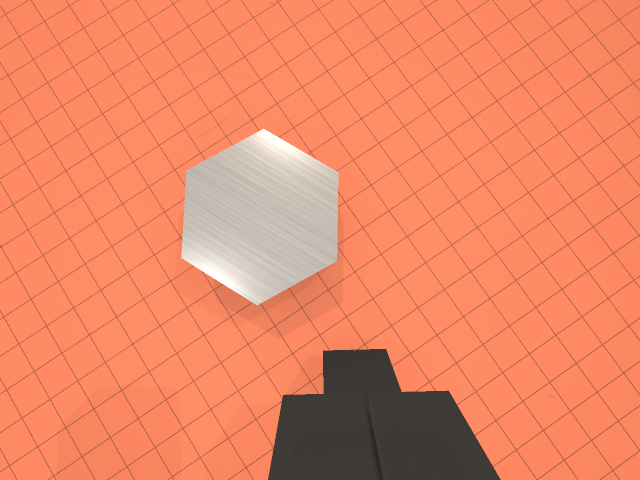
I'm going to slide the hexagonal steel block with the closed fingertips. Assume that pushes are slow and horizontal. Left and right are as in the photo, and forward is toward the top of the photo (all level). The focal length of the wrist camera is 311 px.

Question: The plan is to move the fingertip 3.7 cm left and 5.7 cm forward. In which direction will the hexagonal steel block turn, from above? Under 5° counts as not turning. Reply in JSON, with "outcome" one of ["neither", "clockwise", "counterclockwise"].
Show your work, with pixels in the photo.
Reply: The push goes from (354, 375) to (260, 228).
In the photo, it goes mostly up.
The center of mass is at (267, 220).
The push's line passes left of the center of mass.
Pushing up, left of the center of mass, turns it clockwise.
Answer: {"outcome": "clockwise"}

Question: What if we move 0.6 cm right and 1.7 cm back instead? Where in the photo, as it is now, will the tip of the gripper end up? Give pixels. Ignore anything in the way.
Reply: (370, 423)

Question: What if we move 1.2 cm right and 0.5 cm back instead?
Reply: (387, 390)

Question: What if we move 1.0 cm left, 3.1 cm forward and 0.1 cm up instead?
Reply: (329, 294)
